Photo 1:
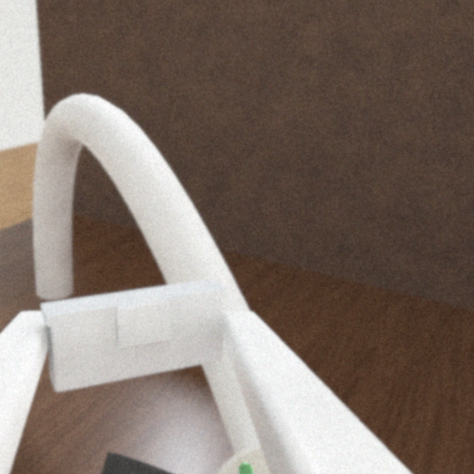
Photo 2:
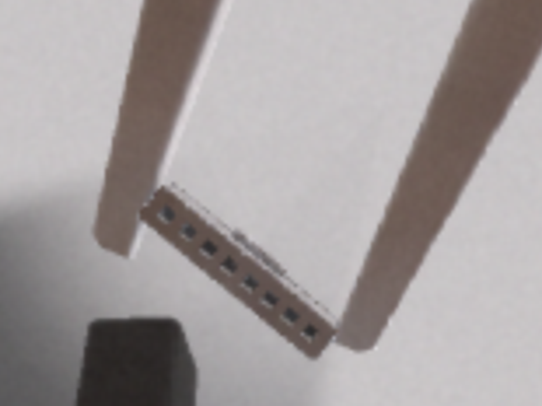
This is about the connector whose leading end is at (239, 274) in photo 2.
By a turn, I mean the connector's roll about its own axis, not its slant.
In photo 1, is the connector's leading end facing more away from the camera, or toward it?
away
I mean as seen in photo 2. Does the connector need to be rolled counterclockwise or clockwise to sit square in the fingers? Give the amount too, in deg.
counterclockwise, 18°
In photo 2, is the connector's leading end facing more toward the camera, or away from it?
toward
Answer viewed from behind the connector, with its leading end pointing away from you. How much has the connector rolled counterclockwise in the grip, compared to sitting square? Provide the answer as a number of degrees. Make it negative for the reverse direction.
18
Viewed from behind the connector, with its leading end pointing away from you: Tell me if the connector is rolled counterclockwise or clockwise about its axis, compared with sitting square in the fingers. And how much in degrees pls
counterclockwise, 18°
